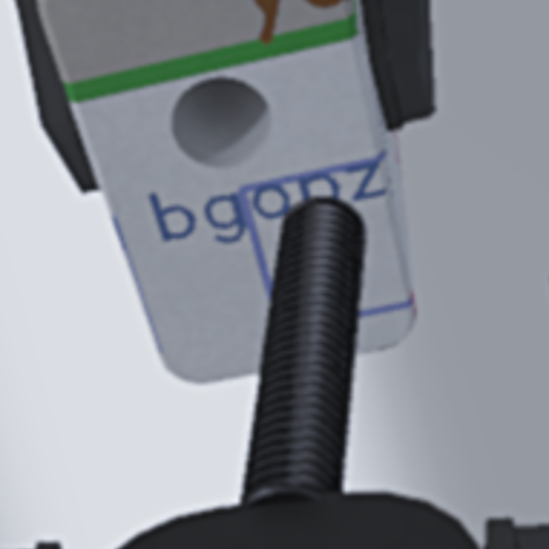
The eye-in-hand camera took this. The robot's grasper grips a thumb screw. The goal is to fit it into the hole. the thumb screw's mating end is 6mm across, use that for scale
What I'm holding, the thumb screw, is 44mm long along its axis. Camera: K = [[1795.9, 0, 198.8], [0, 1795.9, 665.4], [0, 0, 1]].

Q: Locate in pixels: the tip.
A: (323, 231)

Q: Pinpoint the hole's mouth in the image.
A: (221, 123)

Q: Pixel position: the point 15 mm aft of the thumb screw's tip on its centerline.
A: (306, 374)

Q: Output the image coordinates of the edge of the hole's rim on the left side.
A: (170, 125)

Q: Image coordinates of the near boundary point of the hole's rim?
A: (219, 76)

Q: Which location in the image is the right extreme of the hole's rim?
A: (272, 121)

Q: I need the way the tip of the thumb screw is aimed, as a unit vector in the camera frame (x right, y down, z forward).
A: [0.12, -0.74, 0.66]

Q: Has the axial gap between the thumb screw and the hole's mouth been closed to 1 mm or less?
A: No

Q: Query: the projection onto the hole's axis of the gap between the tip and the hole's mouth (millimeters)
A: 11.6

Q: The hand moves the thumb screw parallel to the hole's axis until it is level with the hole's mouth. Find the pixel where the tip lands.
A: (318, 137)

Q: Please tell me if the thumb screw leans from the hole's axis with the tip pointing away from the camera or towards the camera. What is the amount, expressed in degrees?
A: 0°

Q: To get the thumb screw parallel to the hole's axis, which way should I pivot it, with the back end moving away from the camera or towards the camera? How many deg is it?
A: 0°

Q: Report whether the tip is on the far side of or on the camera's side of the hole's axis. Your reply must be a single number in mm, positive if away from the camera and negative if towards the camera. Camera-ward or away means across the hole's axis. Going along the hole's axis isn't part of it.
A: 1.3

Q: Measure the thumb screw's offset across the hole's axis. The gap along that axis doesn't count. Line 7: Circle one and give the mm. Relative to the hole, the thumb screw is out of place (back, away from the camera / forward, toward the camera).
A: Back, away from the camera, 1.3 mm

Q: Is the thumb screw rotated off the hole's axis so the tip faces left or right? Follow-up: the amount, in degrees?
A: 6° right

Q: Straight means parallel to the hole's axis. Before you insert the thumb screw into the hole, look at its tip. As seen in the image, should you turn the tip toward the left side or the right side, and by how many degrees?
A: The left side, 6 degrees
